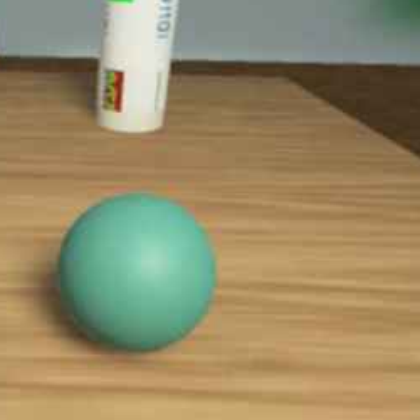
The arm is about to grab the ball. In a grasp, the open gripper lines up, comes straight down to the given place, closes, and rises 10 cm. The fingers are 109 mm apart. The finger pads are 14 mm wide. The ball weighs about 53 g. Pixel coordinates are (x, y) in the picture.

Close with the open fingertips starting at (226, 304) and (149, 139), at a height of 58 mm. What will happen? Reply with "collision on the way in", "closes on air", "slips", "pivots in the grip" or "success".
closes on air
